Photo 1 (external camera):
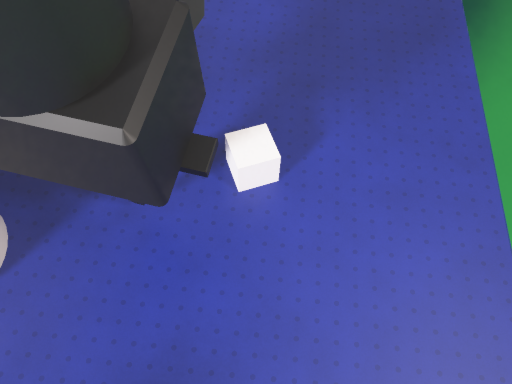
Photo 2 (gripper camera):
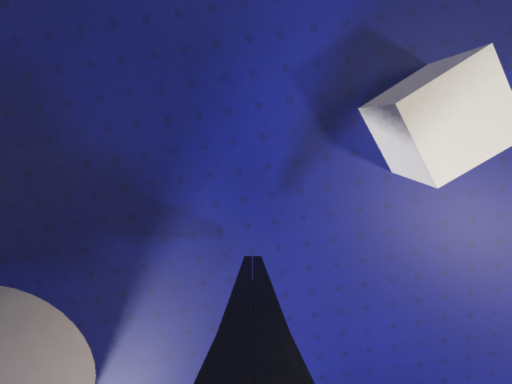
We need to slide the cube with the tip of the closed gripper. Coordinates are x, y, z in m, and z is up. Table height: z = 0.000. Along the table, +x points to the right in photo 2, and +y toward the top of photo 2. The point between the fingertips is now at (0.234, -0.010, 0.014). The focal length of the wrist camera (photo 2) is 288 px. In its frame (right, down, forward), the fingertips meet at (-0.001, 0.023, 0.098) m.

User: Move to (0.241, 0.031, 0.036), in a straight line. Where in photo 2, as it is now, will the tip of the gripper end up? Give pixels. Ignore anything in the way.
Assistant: (281, 142)

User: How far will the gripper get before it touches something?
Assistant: All the way
